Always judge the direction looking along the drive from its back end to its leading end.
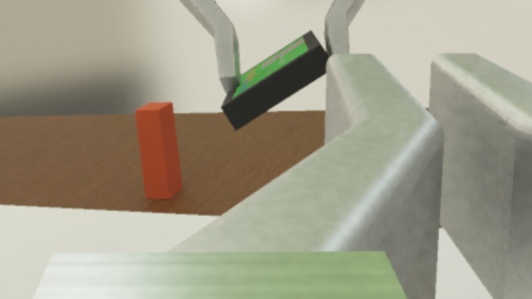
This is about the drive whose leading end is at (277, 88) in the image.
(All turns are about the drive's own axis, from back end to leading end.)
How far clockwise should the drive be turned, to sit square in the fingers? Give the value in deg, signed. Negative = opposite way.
-28
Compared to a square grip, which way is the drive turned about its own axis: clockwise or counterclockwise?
Clockwise
